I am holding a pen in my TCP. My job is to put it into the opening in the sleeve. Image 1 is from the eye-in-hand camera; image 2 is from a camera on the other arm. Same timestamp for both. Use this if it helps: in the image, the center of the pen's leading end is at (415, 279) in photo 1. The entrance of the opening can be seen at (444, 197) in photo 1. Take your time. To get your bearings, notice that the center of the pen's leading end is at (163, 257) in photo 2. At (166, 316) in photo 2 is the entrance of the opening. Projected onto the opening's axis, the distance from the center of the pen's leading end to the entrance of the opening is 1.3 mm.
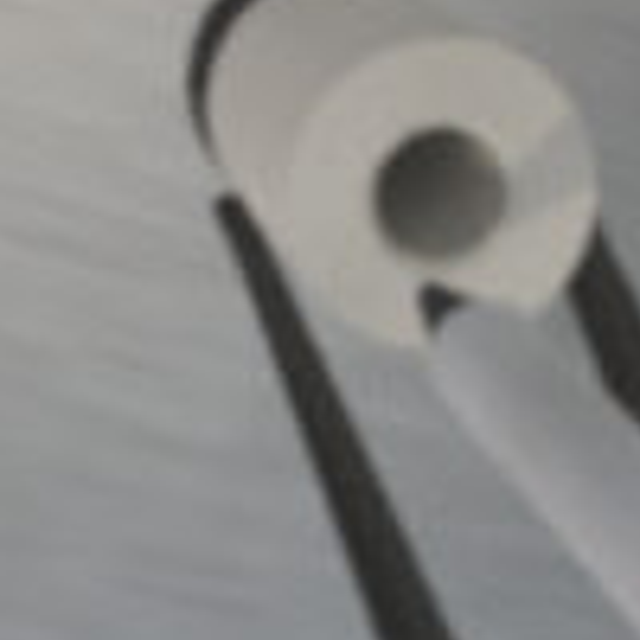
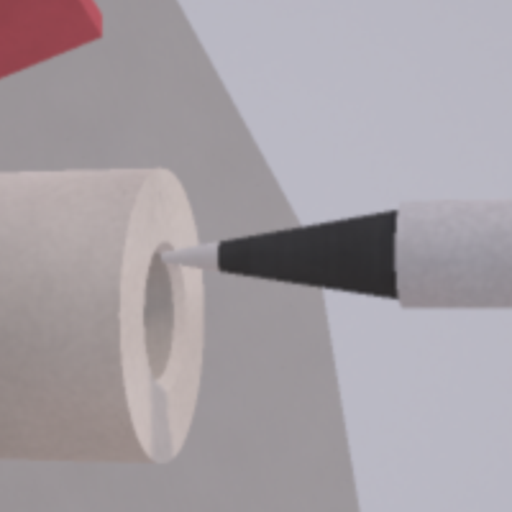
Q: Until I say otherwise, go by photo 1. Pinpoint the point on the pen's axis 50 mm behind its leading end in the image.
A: (599, 480)
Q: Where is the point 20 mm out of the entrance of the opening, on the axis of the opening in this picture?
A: (511, 261)
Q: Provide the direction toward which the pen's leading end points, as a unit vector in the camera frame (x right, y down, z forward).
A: [-0.37, -0.39, 0.85]
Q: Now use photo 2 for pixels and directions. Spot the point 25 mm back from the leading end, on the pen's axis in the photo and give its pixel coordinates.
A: (445, 254)
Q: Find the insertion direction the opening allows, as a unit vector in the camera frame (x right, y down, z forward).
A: [-0.97, 0.00, 0.26]
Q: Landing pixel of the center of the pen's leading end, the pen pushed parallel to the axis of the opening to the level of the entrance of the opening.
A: (149, 257)
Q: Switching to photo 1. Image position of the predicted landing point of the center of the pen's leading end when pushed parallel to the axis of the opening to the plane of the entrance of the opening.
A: (412, 275)
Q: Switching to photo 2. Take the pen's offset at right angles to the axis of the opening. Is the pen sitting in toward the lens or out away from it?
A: in
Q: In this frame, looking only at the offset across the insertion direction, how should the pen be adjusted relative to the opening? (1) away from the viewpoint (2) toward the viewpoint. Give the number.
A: 1
